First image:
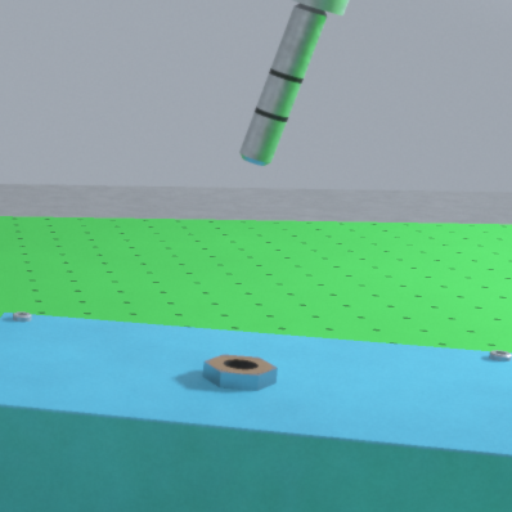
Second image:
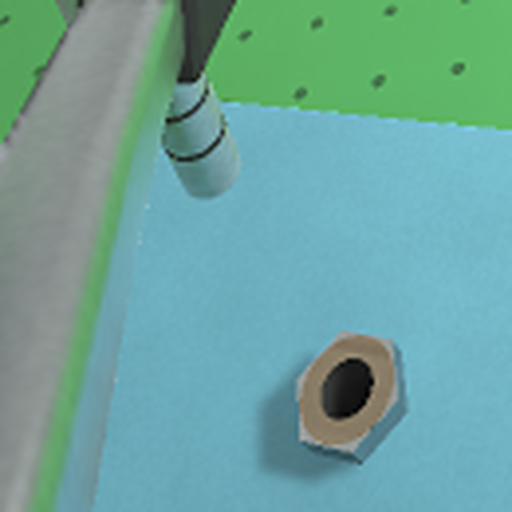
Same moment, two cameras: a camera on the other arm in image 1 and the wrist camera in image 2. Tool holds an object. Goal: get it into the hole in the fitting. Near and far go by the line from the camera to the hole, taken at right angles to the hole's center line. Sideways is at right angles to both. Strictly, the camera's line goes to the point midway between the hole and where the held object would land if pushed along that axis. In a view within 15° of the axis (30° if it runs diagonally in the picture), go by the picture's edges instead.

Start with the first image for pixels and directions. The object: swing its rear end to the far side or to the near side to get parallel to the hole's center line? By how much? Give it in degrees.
Far side, 1°
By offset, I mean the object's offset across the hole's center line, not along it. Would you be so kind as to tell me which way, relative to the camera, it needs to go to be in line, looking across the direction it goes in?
Toward the camera
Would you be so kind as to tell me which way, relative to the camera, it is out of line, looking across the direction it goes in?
Away from the camera
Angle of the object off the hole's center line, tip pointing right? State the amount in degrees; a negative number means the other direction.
-15
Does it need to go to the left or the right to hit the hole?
right
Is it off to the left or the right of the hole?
left
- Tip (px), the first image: [253, 161]
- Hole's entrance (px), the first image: [240, 364]
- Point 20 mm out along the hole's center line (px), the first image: [249, 266]
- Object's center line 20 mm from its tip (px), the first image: [292, 59]
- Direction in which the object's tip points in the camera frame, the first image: [-0.27, 0.89, 0.37]
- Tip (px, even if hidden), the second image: [213, 173]
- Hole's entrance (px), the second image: [346, 388]
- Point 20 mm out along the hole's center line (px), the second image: [279, 306]
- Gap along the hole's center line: 40 mm
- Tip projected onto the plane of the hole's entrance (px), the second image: [352, 351]
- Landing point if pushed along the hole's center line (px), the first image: [235, 358]
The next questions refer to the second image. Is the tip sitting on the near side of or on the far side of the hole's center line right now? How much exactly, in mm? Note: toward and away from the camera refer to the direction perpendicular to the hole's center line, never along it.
Far side, 3 mm
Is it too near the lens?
No
